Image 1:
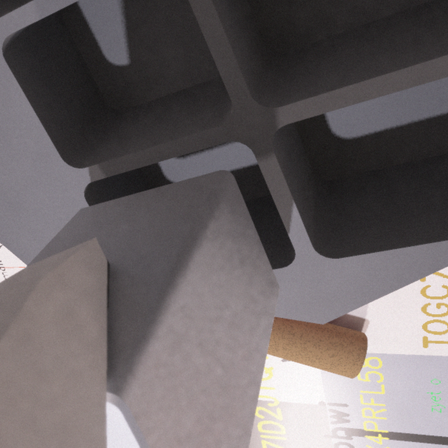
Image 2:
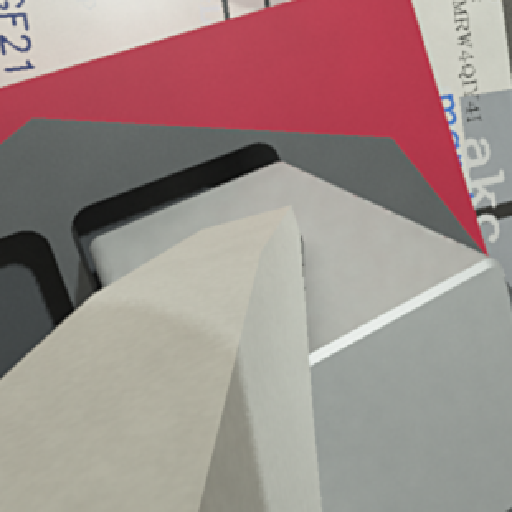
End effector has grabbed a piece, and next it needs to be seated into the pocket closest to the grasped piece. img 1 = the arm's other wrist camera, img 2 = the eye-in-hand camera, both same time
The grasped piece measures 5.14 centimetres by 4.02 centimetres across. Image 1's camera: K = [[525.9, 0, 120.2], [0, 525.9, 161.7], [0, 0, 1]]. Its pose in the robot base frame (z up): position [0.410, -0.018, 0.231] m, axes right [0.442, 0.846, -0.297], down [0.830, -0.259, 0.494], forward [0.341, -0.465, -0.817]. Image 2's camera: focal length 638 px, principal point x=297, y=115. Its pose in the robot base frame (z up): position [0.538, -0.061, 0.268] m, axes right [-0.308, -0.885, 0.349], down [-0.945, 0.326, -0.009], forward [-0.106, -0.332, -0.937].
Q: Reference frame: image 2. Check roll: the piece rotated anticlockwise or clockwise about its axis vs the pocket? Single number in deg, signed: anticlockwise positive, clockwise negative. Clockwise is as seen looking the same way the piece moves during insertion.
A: +1

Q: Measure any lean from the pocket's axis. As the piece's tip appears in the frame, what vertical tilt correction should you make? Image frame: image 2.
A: Tip tilted down

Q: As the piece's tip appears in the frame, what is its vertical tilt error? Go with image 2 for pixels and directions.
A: Tip tilted up

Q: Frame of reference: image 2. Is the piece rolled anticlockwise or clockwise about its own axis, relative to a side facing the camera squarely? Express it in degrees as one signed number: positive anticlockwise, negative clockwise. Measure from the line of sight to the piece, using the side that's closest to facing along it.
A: -20

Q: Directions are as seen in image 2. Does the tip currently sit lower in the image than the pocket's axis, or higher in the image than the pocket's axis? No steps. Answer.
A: Lower
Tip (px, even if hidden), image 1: x=174, y=248
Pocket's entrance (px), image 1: x=185, y=224
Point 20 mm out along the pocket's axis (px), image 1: x=171, y=265
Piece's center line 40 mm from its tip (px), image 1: x=124, y=339
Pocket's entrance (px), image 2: x=202, y=254
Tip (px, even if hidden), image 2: x=216, y=270
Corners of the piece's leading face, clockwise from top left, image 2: x=90, y=242, x=283, y=162, x=323, y=293, x=146, y=383
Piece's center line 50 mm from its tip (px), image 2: x=298, y=363
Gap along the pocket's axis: 0.0140 m
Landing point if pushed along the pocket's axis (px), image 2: x=204, y=258
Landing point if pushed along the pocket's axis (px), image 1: x=183, y=221
